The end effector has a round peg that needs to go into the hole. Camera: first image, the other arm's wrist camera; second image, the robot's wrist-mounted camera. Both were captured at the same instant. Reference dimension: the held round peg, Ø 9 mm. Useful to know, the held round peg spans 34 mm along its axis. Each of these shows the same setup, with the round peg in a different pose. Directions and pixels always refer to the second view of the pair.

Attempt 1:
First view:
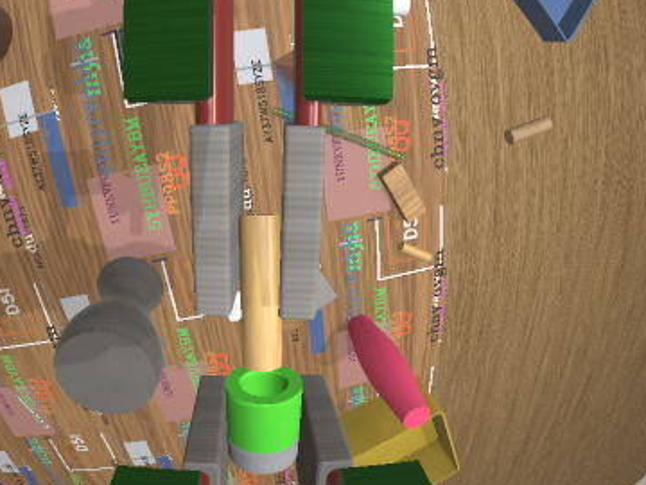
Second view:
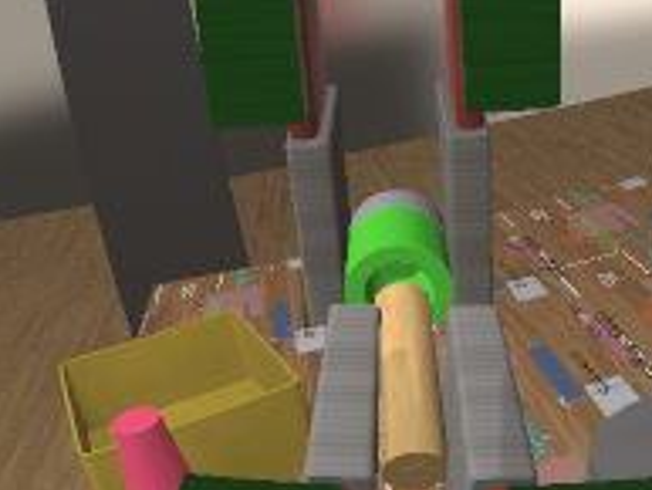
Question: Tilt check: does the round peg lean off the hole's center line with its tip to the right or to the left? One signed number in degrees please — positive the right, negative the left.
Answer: -2
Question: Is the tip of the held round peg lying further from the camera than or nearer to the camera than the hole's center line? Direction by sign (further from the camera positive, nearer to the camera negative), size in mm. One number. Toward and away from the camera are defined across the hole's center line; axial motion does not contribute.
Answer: -1.8
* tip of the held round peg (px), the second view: [402, 303]

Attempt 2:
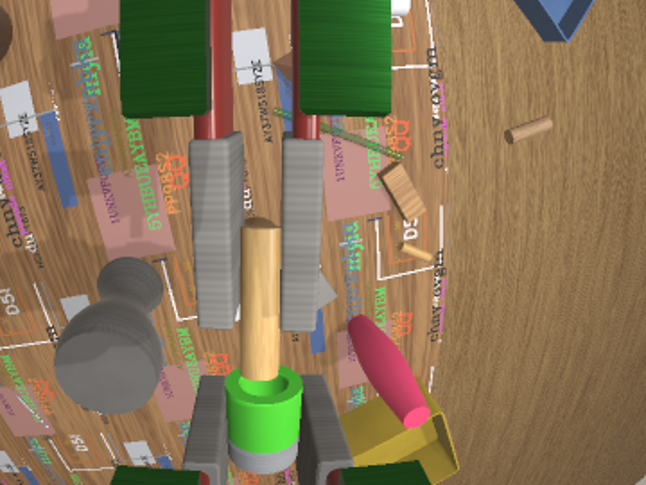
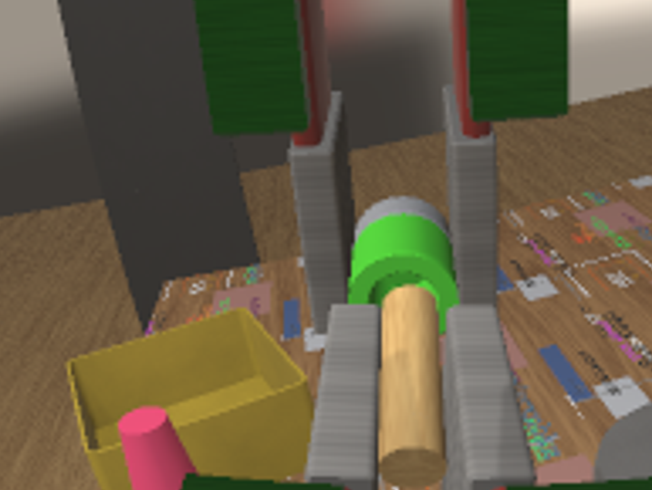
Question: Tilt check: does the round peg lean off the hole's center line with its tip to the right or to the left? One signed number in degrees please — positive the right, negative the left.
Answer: 0
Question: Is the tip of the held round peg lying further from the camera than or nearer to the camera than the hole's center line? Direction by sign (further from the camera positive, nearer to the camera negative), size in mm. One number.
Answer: -1.3
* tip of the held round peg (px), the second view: [410, 307]
